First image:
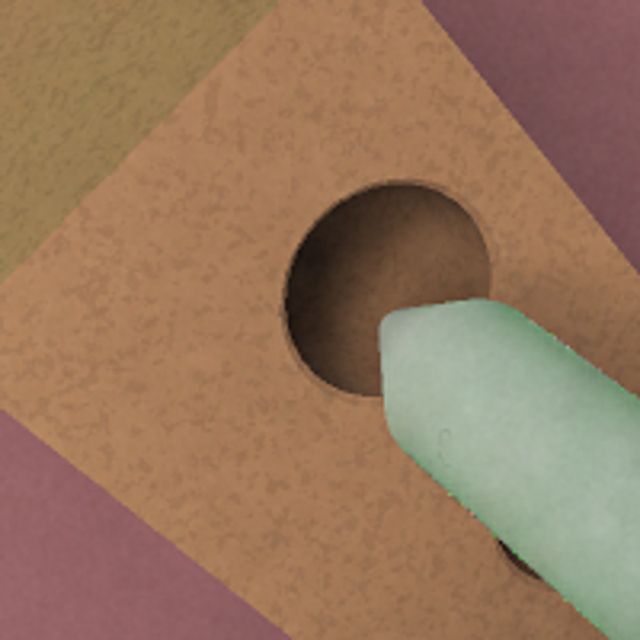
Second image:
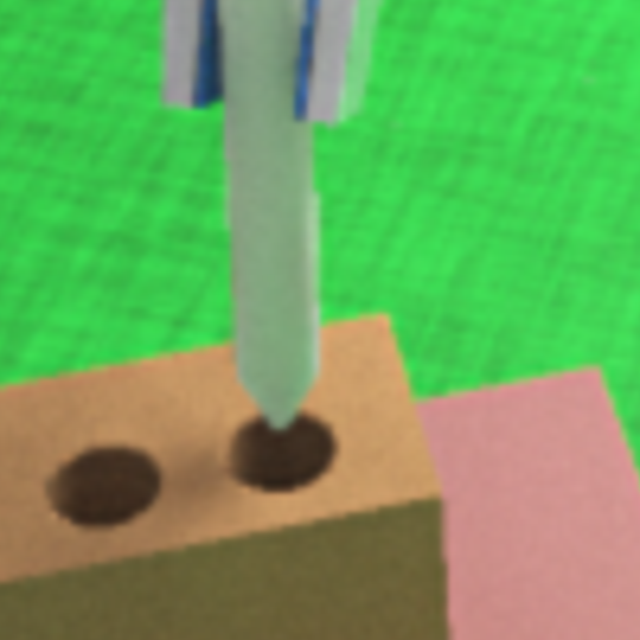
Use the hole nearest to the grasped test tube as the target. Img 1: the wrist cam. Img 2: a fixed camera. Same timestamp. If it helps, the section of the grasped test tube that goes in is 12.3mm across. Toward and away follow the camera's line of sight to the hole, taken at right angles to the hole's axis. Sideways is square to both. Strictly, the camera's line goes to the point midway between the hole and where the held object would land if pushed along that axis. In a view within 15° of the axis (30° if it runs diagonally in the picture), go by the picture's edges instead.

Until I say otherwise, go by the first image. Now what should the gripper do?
Shift the grasped test tube 2 mm up in the image. Then slide it straight in.
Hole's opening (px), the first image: (394,296)
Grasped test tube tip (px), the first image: (398,330)
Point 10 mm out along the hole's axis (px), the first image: (457,349)
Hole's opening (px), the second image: (280,449)
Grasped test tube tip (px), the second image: (279,421)
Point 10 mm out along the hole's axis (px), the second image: (275,401)
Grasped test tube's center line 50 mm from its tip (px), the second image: (270,167)
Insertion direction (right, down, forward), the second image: [0.01, 0.81, 0.59]
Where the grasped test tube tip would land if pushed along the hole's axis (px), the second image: (281,441)
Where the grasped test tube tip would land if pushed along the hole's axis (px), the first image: (373,308)

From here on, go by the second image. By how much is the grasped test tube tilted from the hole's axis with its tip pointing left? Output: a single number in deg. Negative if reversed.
2

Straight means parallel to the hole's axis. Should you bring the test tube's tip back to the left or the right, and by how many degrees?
The right, 2°
